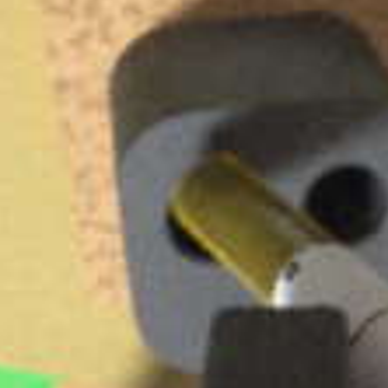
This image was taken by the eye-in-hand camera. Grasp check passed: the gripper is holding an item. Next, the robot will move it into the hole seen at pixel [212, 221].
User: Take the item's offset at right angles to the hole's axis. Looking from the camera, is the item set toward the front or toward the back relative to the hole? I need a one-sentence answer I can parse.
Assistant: It is set toward the front.
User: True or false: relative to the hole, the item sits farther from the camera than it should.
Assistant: False
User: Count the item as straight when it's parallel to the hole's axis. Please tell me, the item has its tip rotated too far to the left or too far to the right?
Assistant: Too far to the left.
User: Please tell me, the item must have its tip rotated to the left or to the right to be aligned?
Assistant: To the right.
